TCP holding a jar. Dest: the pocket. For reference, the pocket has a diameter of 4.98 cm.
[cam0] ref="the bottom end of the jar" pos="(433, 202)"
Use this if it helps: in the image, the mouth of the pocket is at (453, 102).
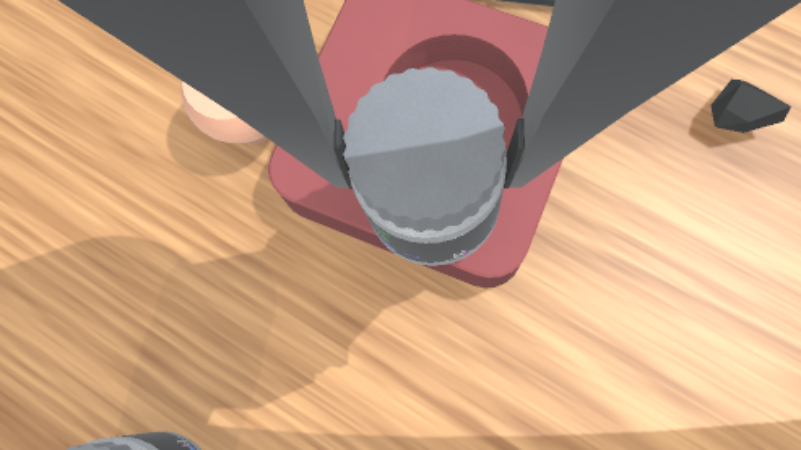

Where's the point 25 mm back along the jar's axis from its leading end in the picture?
(429, 177)
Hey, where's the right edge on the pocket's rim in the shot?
(528, 101)
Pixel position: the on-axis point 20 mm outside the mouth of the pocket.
(453, 76)
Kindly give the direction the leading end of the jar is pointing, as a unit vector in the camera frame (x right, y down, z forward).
[0.10, 0.26, 0.96]
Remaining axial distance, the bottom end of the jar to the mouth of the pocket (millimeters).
11 mm
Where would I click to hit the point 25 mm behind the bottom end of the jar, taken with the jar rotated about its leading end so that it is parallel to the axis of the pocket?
(432, 178)
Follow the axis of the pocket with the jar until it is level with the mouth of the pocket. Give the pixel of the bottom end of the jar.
(433, 211)
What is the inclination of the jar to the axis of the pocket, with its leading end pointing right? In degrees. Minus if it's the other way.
1.7
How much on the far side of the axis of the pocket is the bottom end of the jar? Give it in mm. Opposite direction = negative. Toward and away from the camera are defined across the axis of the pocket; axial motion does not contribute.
-38
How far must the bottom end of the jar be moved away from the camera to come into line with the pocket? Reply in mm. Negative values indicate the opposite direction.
38
